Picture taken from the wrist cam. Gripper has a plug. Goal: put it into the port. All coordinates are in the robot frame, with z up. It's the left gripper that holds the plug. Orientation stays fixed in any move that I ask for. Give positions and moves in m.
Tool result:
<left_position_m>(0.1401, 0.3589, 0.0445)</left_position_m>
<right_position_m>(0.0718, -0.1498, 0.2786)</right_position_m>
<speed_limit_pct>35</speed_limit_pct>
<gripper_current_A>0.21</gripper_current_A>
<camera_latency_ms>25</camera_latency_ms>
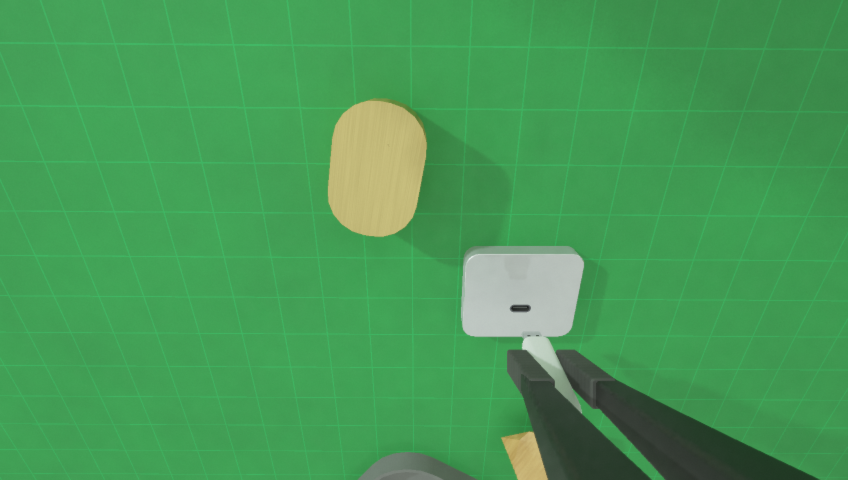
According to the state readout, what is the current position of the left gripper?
(0.1401, 0.3589, 0.0445)

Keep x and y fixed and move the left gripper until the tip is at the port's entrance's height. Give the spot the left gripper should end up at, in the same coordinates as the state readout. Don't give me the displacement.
(0.1401, 0.3589, 0.0254)
